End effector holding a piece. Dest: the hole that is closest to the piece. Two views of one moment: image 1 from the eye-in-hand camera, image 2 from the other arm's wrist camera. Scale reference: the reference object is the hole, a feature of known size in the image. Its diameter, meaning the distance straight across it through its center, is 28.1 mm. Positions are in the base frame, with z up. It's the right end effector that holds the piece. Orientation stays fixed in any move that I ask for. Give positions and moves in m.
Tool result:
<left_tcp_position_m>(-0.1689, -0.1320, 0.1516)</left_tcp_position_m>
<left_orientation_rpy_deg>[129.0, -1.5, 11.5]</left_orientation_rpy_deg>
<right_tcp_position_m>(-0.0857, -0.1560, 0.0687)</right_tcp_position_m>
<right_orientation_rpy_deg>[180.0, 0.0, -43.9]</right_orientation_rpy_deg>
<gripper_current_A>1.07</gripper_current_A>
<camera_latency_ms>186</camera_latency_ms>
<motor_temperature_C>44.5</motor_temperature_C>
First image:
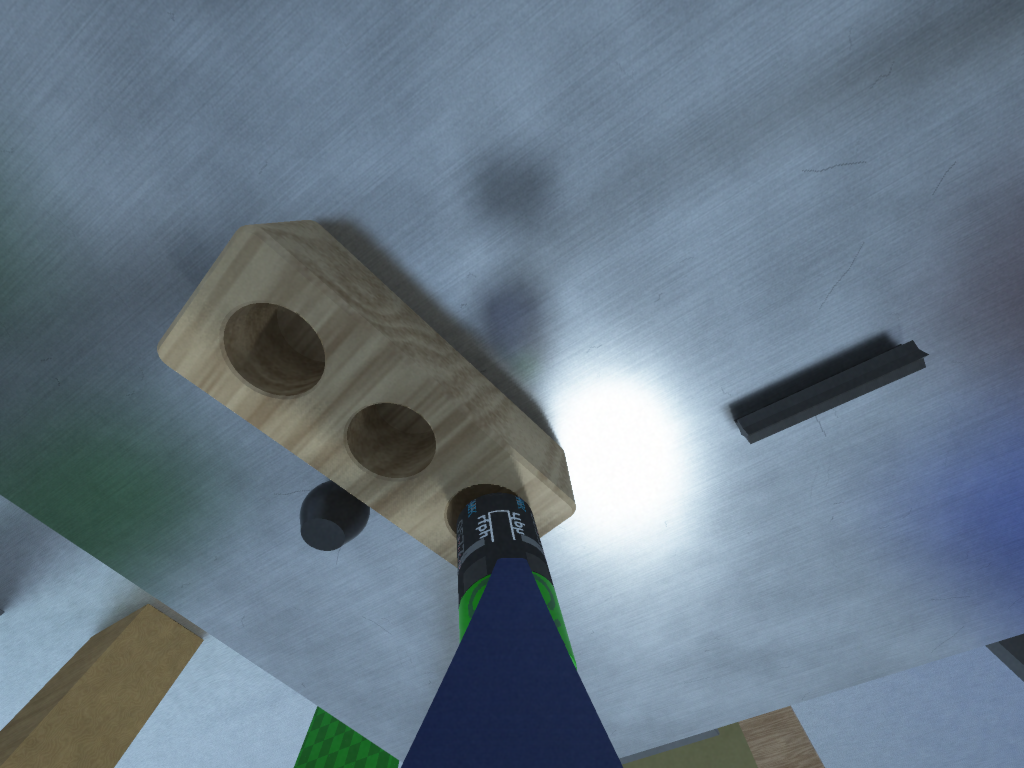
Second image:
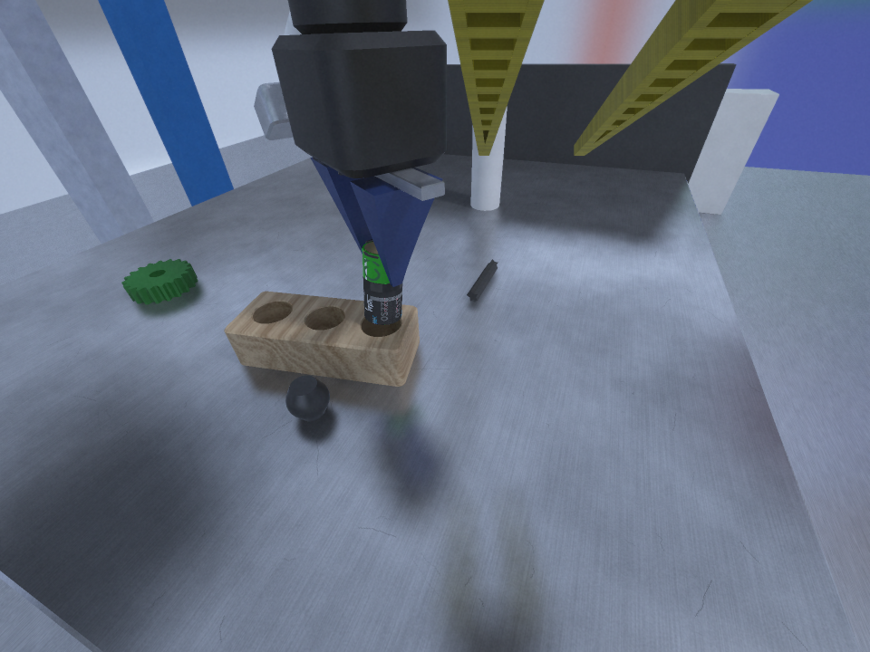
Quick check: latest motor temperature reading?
44.5 C
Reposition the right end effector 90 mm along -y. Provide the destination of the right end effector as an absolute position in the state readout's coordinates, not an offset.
(-0.0857, -0.2460, 0.0687)
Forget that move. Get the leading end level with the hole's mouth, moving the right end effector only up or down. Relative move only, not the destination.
(0.0000, 0.0000, -0.0045)
